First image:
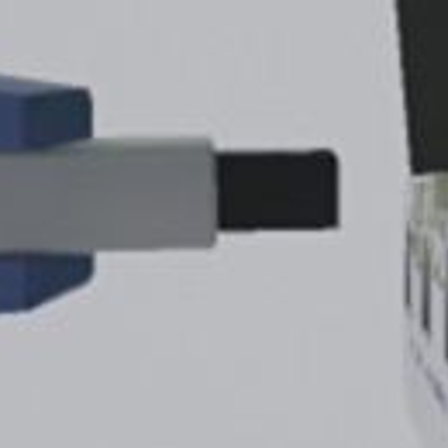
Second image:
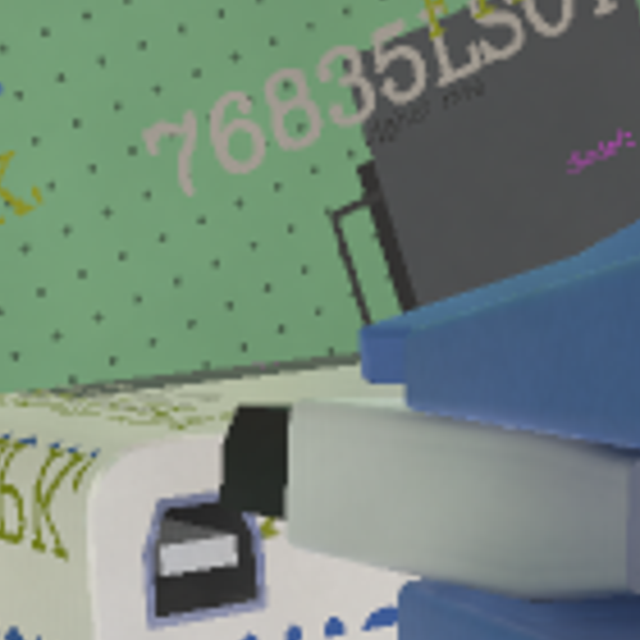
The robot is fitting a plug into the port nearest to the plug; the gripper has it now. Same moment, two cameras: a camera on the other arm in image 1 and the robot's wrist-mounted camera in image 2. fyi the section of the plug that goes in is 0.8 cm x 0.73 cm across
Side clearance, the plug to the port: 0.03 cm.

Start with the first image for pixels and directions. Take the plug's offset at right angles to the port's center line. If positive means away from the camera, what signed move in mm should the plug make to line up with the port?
+2.0 mm
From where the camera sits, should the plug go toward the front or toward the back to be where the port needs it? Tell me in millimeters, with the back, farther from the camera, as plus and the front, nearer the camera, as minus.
+2.0 mm
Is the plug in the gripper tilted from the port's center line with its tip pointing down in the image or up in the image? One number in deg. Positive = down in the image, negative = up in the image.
-2
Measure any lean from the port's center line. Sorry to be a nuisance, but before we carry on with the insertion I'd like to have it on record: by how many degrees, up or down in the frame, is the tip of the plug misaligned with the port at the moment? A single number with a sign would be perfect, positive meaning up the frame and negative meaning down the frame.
+2°
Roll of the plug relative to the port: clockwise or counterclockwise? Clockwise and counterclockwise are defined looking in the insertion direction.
clockwise
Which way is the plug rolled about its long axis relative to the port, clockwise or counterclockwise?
clockwise
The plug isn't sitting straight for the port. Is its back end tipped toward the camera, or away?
Toward
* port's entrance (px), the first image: [408, 267]
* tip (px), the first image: [335, 187]
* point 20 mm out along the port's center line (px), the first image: [209, 267]
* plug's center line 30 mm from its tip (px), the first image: [29, 194]
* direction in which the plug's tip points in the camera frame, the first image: [0.99, -0.02, 0.11]
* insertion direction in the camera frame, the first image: [1.00, 0.00, 0.02]
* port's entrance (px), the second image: [204, 556]
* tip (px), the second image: [265, 454]
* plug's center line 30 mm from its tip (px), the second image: [557, 501]
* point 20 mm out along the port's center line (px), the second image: [346, 593]
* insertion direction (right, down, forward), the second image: [-0.46, 0.00, 0.89]
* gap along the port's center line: 7.3 mm
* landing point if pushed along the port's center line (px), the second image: [217, 447]
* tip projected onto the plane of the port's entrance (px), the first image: [409, 187]
